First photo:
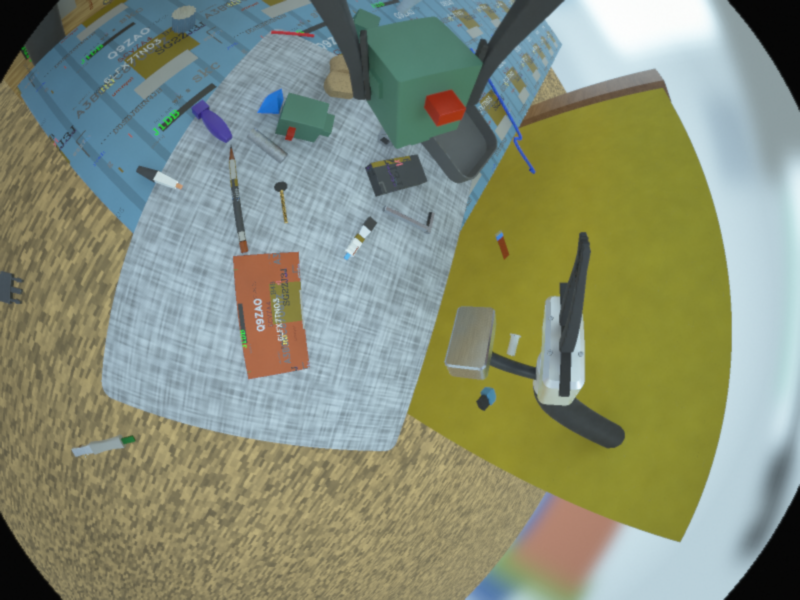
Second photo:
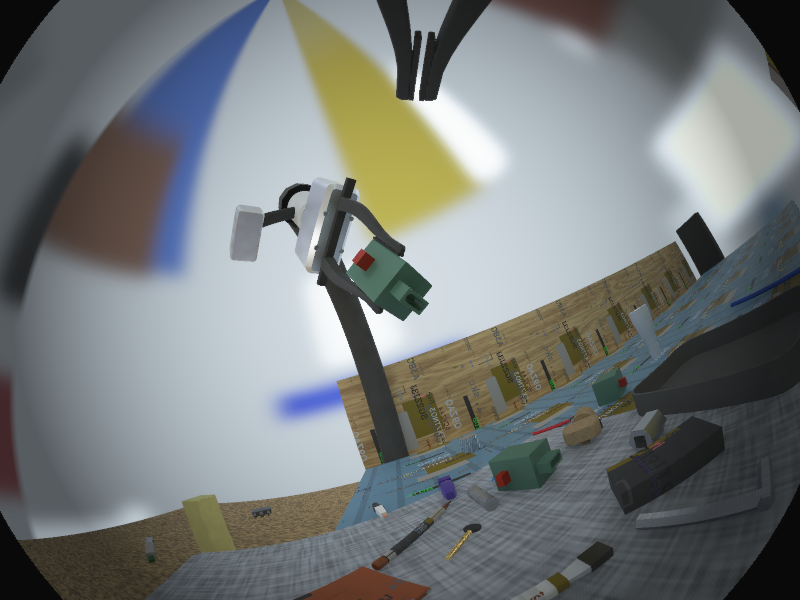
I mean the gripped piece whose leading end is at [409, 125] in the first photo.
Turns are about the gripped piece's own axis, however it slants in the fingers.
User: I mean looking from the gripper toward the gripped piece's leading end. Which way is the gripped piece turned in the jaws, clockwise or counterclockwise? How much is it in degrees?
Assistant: counterclockwise, 25 degrees
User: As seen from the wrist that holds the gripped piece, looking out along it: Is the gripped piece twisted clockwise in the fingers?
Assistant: no
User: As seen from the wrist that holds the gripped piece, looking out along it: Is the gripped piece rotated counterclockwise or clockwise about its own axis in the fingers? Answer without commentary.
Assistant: counterclockwise
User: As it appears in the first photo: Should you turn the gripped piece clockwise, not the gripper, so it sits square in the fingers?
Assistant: yes
